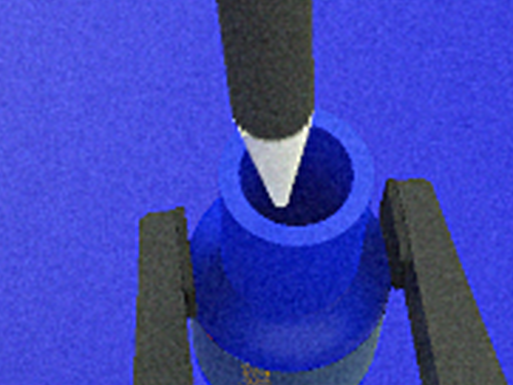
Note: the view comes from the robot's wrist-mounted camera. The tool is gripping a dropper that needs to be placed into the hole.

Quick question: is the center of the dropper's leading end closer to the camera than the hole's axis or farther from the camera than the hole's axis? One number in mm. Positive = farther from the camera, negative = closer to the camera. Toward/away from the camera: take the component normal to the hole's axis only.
-6
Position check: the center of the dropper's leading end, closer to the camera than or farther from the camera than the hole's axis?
closer
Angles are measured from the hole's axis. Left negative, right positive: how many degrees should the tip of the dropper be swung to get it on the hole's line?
-3°
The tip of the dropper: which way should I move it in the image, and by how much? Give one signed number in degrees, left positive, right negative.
3°
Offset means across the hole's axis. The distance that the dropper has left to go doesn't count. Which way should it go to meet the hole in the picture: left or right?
Right
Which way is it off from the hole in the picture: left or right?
Left
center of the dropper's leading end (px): (280, 200)
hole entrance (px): (296, 173)
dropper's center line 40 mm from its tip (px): (268, 57)
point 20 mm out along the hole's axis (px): (301, 108)
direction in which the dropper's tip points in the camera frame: [0.00, 0.52, 0.86]
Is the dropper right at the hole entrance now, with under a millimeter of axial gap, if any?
no
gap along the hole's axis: 4 mm
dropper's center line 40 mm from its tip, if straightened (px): (288, 56)
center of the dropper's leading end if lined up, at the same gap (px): (297, 161)
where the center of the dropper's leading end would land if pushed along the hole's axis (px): (279, 211)
